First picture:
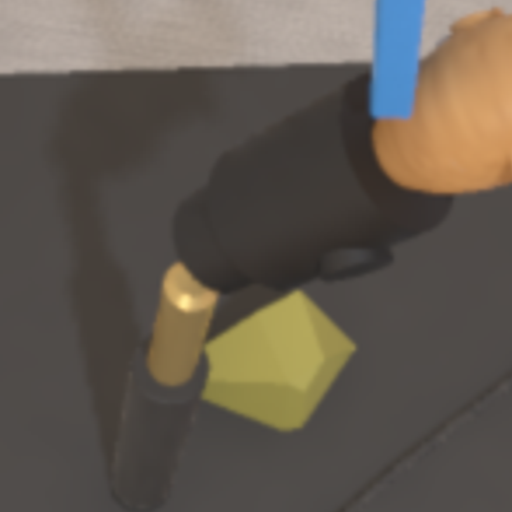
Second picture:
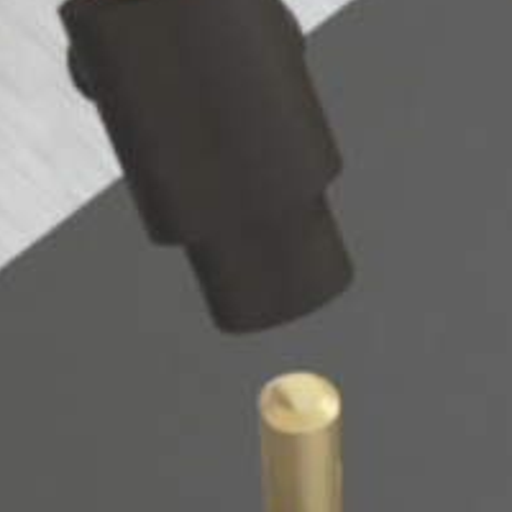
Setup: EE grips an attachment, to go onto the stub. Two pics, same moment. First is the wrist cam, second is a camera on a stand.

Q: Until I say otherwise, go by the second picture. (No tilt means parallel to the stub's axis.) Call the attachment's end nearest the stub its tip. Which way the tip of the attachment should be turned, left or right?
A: It should be turned to the left.
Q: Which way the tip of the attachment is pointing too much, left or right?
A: It points too much to the right.
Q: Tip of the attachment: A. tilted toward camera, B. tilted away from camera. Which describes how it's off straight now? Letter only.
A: A
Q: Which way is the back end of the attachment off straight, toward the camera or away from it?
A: Away from the camera, by 27°.
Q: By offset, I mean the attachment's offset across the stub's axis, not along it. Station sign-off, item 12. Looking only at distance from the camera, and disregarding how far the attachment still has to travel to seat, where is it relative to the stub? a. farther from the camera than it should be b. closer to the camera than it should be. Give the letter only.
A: a
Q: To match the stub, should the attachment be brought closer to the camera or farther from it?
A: Closer
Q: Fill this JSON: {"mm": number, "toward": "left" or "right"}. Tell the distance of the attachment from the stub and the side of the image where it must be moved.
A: {"mm": 1.4, "toward": "right"}
